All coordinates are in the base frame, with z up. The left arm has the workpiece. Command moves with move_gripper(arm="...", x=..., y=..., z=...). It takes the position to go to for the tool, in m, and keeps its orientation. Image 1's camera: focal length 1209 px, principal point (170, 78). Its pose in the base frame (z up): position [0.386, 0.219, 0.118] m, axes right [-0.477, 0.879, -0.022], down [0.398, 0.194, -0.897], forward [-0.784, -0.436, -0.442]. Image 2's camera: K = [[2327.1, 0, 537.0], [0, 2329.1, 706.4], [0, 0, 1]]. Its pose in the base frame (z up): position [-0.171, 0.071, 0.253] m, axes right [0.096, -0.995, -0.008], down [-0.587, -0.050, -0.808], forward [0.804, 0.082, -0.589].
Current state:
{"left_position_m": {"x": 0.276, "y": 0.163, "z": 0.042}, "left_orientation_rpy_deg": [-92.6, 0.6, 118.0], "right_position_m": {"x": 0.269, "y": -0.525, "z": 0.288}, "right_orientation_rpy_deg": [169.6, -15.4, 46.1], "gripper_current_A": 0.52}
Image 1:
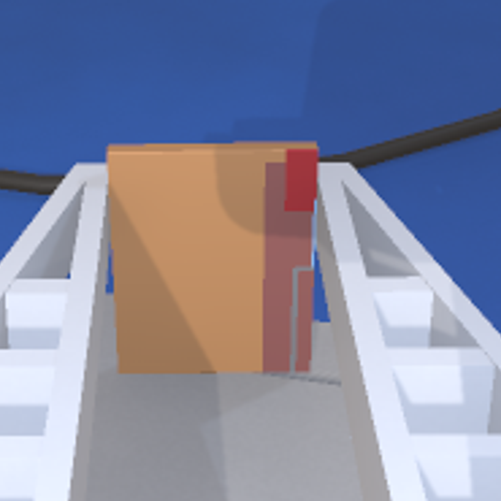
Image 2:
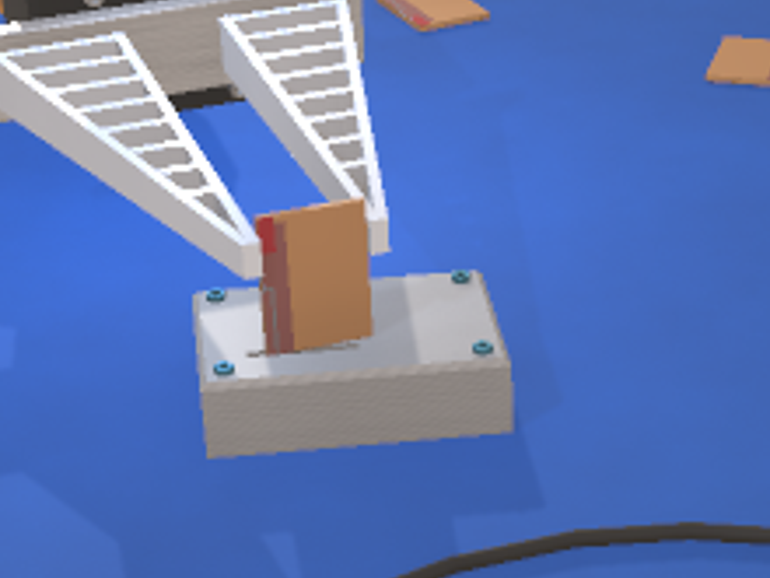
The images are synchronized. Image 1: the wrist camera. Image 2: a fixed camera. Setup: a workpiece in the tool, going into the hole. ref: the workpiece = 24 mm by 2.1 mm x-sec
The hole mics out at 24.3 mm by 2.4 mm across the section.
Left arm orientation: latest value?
[-92.6, 0.6, 118.0]
